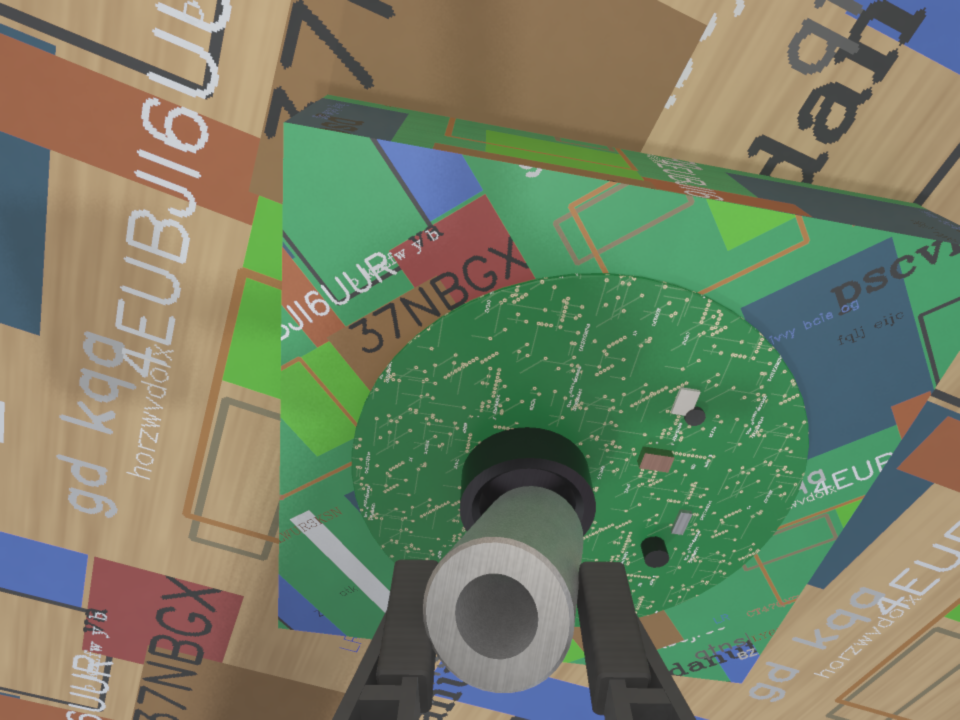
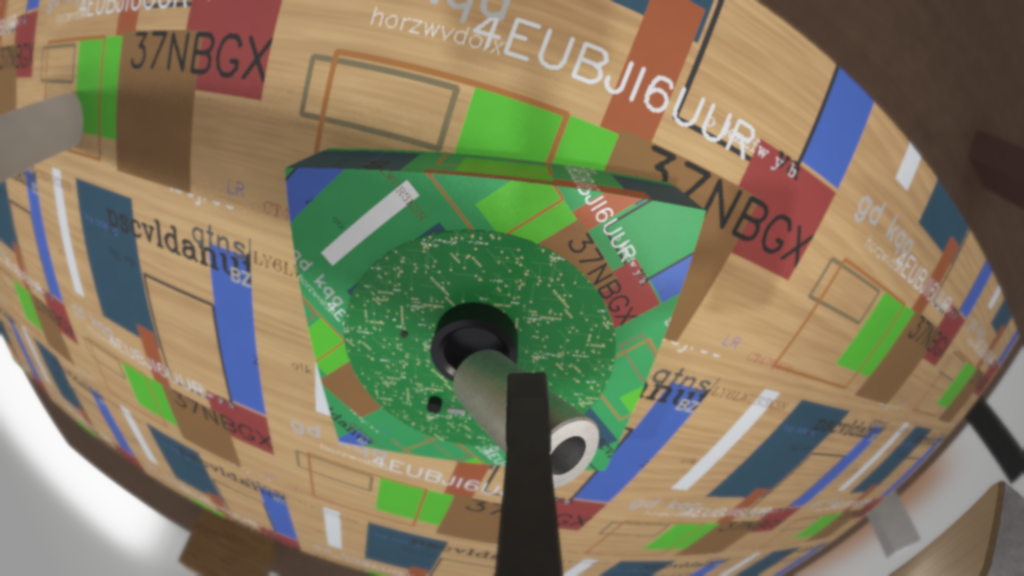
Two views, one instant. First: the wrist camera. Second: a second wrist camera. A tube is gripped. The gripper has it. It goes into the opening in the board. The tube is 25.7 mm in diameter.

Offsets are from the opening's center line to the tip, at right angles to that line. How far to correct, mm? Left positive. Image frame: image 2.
5 mm
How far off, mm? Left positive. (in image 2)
-5 mm
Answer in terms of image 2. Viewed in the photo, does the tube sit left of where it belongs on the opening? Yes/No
No
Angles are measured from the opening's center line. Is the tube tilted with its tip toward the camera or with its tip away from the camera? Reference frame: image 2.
It's tilted 19° with its tip away from the camera.
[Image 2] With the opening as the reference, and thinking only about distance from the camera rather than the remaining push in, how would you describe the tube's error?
Closer to the camera than the target
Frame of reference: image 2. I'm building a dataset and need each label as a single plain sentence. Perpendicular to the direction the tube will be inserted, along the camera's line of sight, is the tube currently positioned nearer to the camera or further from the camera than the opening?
It is positioned nearer to the camera.
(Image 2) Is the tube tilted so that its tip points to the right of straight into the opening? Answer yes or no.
no
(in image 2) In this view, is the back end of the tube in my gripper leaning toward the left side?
No
